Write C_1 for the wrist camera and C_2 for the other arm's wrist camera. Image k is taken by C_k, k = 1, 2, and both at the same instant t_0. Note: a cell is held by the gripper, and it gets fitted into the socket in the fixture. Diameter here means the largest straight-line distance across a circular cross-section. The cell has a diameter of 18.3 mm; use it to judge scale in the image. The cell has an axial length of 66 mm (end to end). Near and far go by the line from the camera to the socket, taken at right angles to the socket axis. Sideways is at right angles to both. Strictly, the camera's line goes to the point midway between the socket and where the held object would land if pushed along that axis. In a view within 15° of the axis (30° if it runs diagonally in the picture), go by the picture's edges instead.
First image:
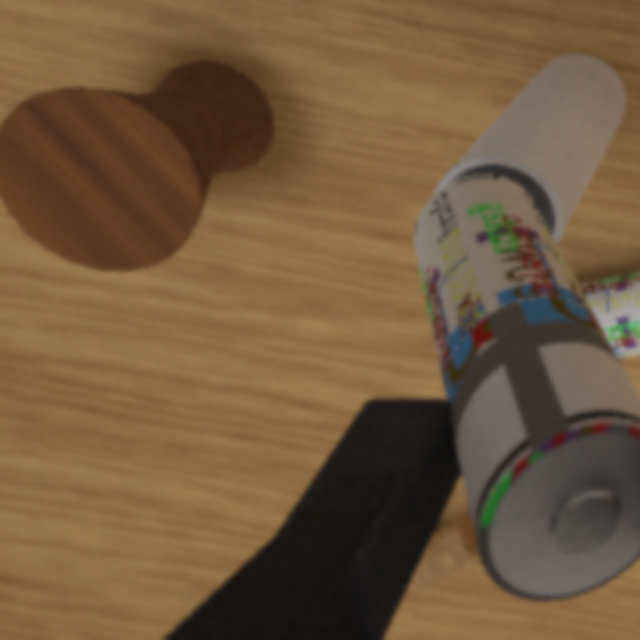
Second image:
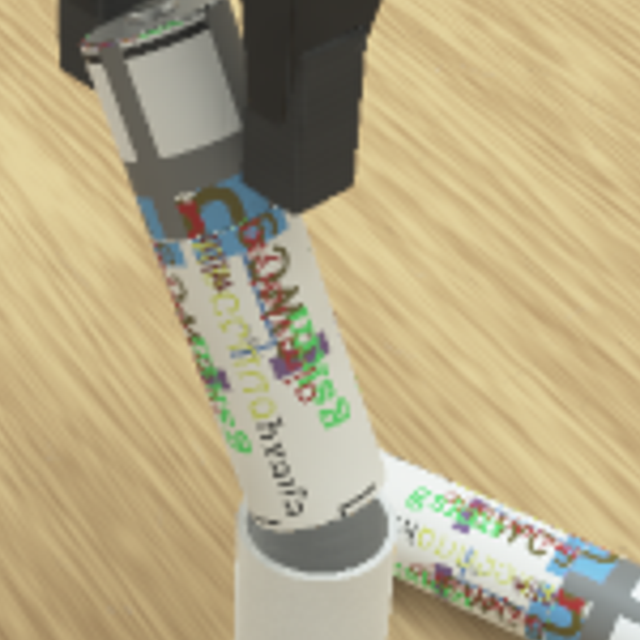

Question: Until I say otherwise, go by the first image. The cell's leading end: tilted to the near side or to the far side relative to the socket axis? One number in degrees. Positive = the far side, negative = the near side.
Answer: 18
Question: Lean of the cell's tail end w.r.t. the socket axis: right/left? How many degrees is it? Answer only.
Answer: 21 degrees right
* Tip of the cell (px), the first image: x=477, y=229
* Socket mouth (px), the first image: x=497, y=217
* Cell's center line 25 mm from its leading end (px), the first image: x=506, y=306
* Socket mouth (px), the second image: x=317, y=522
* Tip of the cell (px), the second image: x=319, y=495
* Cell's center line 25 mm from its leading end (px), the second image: x=258, y=322
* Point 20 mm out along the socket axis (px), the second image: x=325, y=408
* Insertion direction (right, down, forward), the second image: [0.00, 0.74, 0.67]
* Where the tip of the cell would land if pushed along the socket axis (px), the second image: x=317, y=529
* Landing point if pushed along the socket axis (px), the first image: x=490, y=211
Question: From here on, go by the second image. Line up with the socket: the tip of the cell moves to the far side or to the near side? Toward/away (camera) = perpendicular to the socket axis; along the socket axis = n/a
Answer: Far side
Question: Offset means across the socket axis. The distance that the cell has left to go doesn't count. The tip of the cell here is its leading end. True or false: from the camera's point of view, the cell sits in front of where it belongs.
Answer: True
